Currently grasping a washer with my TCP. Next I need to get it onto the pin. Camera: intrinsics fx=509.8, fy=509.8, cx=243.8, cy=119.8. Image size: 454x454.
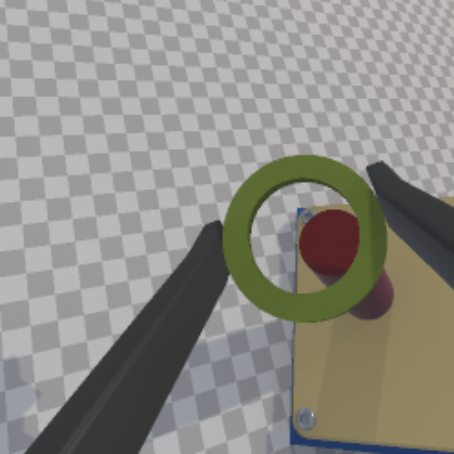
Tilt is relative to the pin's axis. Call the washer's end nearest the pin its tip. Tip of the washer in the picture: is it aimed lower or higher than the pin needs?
higher

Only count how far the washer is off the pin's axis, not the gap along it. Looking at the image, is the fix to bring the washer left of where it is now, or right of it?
The fix is to bring it right.

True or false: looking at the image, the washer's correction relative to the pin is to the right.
True

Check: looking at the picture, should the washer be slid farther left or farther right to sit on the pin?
Farther right

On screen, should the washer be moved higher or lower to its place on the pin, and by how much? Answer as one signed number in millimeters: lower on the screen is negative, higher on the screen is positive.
+2.9 mm

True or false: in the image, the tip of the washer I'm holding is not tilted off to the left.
False

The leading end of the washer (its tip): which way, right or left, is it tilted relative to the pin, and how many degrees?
Left, 5°
